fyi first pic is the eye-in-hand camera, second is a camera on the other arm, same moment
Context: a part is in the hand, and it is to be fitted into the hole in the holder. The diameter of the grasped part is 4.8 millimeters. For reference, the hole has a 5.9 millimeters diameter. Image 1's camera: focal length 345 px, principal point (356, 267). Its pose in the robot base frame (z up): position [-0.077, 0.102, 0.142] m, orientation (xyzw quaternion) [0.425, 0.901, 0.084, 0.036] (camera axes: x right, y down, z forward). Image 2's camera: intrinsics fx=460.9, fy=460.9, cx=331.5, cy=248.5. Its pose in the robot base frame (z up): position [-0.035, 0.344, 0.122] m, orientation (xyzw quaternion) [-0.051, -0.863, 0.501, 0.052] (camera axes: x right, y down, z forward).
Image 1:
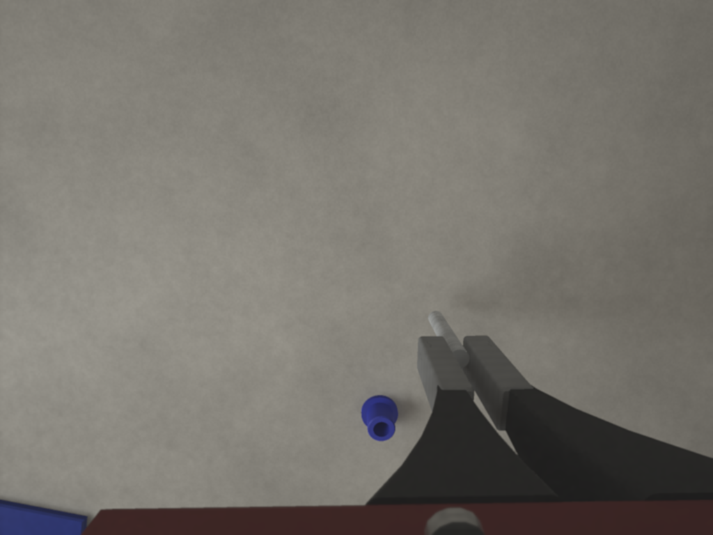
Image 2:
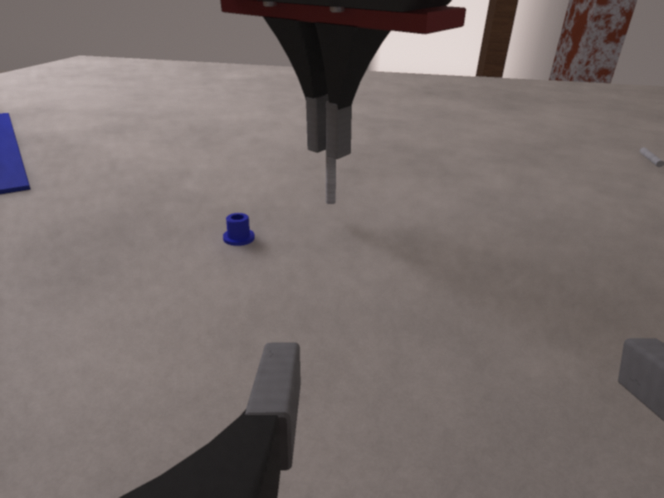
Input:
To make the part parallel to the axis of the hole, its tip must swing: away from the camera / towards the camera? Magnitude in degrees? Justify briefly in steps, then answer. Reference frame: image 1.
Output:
If it were straight, the part would be seen about 23° from end-on
It's seen about 21° from end-on
Its rear end leans 23 - 21 = 2° towards the camera, so its tip points away from the camera
So: towards, 2 degrees
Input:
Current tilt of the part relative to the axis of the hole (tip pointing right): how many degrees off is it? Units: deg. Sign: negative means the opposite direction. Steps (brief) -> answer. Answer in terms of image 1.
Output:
Tip at (435, 317)
30 mm back along its center line: (458, 357)
If it were straight, that would be at (464, 357)
The difference has a component of 5.1 px left
At about 4.14 px/mm, that's 5.1 / 4.14 = 1.2 mm
Its rear end leans asin(1.2 / 30) = 2° that way, so its tip points right
So: 2
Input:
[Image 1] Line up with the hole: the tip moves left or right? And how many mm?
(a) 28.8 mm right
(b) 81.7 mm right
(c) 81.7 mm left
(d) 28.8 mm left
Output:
d
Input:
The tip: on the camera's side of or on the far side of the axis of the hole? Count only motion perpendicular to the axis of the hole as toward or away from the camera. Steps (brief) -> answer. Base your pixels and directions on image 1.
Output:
Image 1: tip at (435, 317), hole at (381, 429)
Image 2: tip at (330, 202), hole at (237, 217)
Let g be the gap along the axis, d the offset away from image 1's camera, and s the offset to the right in image 1
s ≈ 28.8 mm
In image 1 it looks -31.2 mm out along the axis: 0.59 g + 0.8 d - 0.15 s = -31.2
In image 2 it looks 4.5 mm out along the axis: 0.9 g - 0.35 d - 0.26 s = 4.5
Solving: g = 0.2 mm, d = -33.7 mm
So: camera's side
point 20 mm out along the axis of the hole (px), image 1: (386, 473)
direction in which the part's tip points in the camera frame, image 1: [0.04, -0.18, 0.98]
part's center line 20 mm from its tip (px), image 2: (331, 161)
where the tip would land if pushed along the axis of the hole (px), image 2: (330, 202)
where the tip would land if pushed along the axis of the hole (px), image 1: (435, 317)
